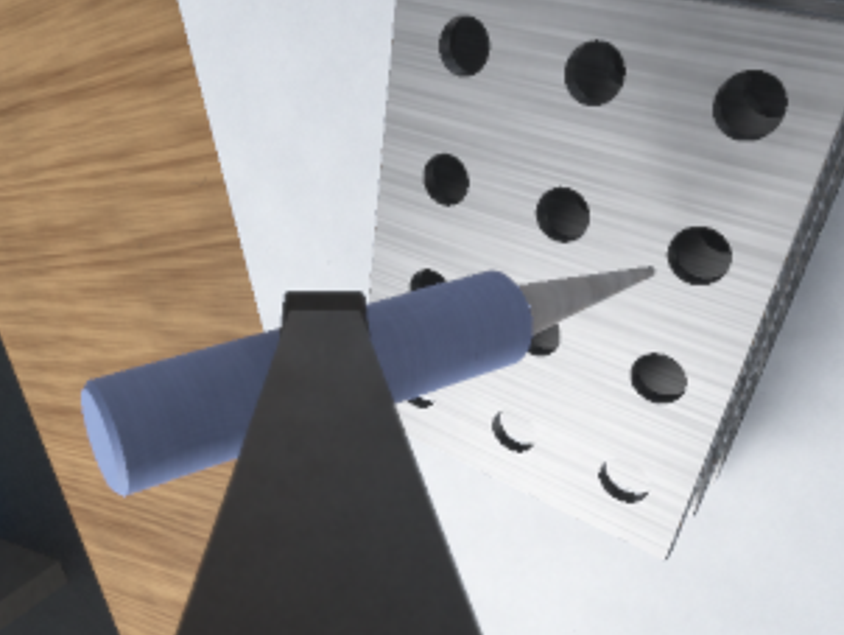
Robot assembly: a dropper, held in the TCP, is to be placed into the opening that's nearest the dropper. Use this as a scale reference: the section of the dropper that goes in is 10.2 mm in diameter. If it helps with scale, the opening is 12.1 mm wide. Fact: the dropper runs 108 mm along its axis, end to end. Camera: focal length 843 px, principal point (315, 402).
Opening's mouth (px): (698, 256)
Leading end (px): (651, 271)
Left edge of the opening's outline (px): (667, 248)
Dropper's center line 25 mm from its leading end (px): (552, 301)
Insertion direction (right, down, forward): [0.62, -0.43, 0.65]
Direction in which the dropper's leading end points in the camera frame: [0.87, -0.28, 0.41]
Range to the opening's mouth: 18.3 cm
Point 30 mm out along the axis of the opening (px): (642, 312)
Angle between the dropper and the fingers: 59.8°
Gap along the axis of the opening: 11 mm
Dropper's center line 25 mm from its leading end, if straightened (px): (598, 320)
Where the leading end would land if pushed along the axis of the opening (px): (671, 252)
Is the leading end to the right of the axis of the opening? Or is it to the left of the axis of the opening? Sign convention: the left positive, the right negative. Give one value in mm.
5
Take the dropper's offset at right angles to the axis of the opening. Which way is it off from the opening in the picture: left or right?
Left
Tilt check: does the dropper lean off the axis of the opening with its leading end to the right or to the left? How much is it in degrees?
21.8° right
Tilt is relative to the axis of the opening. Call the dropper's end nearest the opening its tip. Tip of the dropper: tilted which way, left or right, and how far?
21.8° to the right
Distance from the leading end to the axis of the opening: 5 mm
